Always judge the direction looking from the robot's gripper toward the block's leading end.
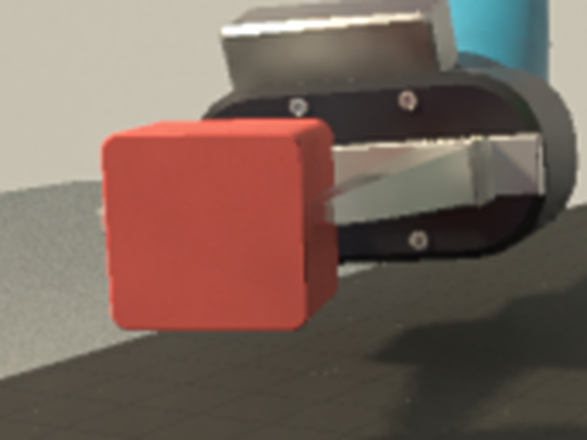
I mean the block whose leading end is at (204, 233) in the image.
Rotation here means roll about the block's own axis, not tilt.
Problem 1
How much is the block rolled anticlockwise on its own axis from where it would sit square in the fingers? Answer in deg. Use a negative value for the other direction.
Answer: 4
